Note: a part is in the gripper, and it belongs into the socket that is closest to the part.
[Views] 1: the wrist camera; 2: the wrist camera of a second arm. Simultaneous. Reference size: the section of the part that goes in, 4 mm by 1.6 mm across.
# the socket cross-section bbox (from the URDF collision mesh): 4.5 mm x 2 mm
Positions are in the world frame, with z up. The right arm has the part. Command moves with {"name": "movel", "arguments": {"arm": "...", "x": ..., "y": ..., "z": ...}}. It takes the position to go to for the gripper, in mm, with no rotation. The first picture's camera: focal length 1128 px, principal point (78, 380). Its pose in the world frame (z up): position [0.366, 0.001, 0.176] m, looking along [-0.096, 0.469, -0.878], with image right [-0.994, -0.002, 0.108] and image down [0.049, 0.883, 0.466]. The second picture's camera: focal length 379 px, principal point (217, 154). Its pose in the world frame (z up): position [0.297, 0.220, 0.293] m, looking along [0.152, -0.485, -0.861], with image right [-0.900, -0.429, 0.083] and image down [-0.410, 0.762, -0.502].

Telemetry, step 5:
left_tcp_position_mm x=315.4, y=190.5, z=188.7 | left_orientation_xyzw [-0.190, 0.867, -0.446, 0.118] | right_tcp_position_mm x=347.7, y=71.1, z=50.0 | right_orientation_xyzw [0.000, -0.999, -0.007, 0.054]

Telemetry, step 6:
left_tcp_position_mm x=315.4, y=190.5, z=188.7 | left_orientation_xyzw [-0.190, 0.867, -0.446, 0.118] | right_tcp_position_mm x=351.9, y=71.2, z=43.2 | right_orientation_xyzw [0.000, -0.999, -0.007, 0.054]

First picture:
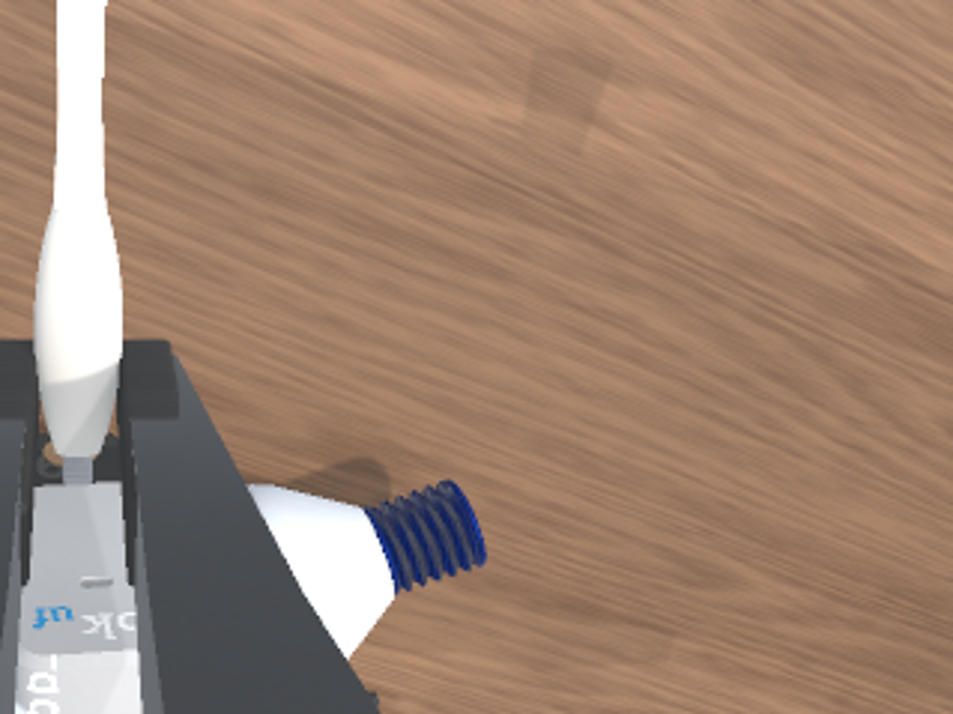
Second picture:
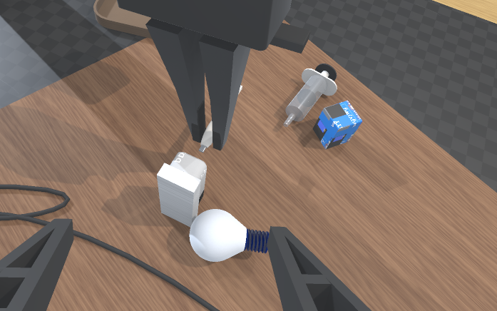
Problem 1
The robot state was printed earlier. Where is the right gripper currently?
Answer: x=351.9, y=71.2, z=43.2
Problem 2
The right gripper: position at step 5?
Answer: x=347.7, y=71.1, z=50.0
